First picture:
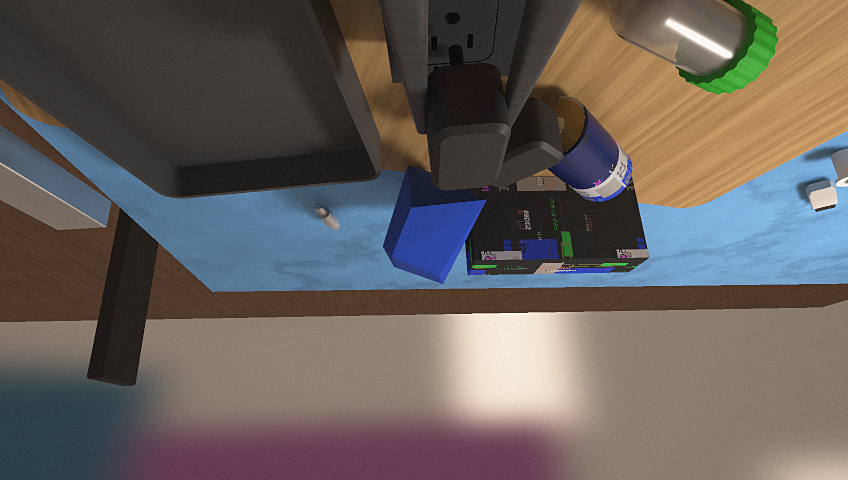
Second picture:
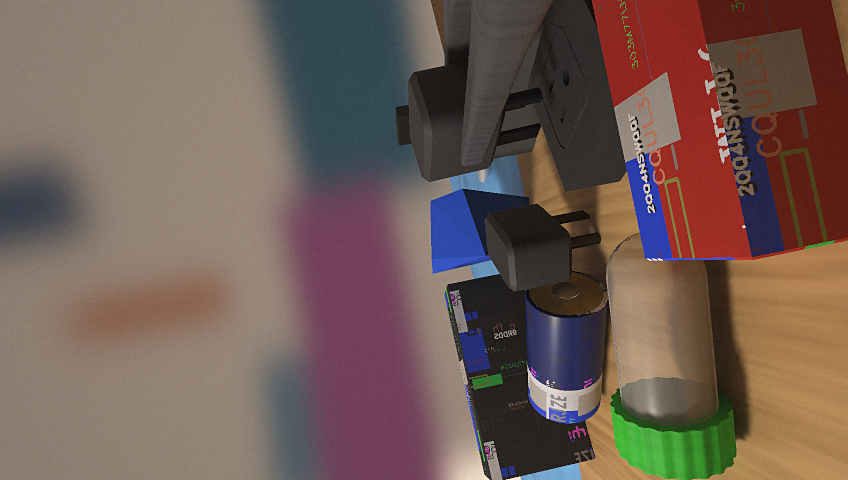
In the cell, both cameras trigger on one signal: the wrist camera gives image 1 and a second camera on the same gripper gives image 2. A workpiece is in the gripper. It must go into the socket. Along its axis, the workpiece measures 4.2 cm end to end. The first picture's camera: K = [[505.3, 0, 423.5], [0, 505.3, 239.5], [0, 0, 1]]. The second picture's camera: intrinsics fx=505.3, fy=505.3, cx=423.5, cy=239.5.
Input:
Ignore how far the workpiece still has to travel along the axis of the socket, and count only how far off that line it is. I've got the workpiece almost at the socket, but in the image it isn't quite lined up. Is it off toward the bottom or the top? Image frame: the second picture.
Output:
bottom
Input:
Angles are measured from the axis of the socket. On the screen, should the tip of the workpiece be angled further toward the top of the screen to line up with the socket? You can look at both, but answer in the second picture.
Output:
No
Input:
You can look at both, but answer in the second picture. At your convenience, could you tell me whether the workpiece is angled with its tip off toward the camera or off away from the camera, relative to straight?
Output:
Away
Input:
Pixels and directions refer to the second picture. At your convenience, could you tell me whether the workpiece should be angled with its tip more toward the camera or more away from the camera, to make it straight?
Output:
Toward
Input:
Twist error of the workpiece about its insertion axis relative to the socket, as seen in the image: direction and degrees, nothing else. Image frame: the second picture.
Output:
clockwise 2°
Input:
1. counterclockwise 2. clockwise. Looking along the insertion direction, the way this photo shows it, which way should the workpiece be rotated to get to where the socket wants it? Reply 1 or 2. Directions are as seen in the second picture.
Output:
1
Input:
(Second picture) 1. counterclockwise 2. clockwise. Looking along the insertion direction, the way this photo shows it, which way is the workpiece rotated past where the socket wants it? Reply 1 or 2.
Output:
2
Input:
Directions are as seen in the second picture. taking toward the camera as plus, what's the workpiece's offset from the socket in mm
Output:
-4.5 mm
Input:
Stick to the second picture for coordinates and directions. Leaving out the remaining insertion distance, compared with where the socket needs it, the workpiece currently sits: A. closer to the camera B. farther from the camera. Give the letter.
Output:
B
